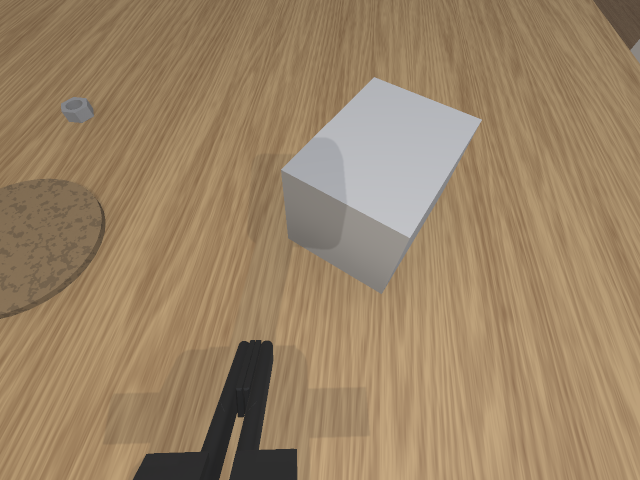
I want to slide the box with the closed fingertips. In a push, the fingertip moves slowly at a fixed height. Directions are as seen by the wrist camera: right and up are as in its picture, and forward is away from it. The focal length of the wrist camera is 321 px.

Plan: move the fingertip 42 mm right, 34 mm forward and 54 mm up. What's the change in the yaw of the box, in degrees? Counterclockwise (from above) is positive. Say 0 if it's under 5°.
0

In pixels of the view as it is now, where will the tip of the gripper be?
(352, 221)

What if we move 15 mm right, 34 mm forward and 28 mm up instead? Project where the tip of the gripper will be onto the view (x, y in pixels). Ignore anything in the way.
(299, 272)
